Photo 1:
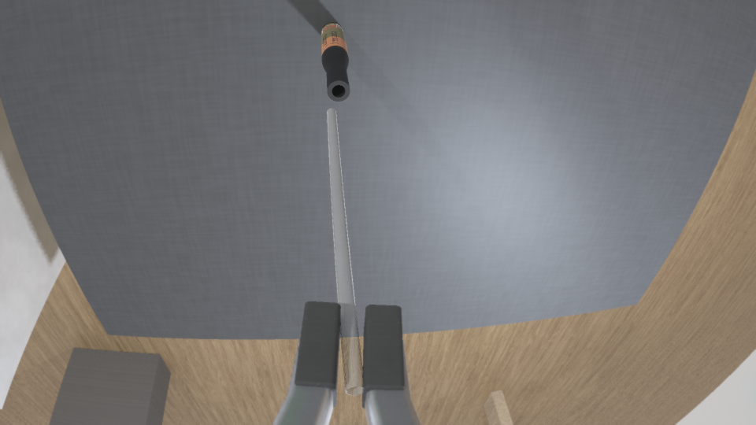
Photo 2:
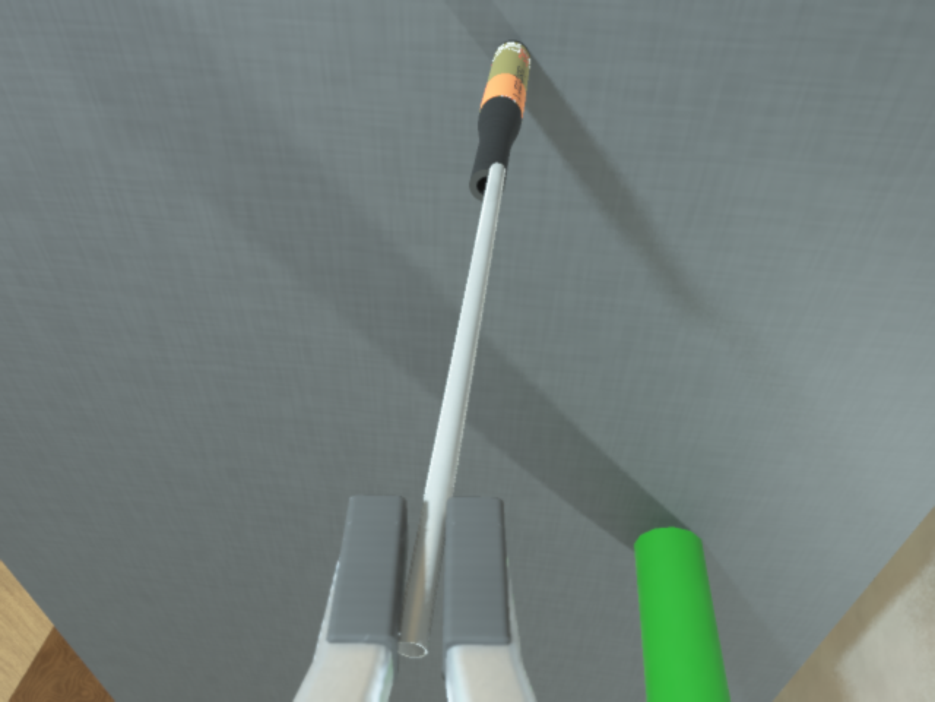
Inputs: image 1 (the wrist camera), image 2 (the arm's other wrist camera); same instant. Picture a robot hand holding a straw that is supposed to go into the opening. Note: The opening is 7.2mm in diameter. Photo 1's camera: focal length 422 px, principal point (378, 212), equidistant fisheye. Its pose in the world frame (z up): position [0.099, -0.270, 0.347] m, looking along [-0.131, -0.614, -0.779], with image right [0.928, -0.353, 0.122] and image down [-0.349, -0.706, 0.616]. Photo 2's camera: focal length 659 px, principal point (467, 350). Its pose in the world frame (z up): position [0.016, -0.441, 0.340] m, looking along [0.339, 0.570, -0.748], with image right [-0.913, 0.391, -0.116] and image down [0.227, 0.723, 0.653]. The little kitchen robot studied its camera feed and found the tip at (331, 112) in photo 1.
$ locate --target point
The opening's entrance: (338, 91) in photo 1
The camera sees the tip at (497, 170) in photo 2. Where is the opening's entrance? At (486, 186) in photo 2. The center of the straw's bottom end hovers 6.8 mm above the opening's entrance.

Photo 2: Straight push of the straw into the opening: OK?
No. Shift the straw 2.6 mm left and 9.8 mm away from the camera. Then push it straight in.
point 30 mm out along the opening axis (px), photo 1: (341, 114)
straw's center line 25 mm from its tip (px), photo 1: (333, 133)
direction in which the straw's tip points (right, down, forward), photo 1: [-0.12, -0.62, 0.78]
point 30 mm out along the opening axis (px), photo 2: (477, 231)
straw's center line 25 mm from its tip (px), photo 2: (490, 208)
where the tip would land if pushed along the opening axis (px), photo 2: (499, 161)
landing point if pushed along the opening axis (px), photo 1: (331, 107)

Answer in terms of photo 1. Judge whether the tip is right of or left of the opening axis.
left

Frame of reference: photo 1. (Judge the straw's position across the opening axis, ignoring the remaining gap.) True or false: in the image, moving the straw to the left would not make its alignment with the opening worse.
False
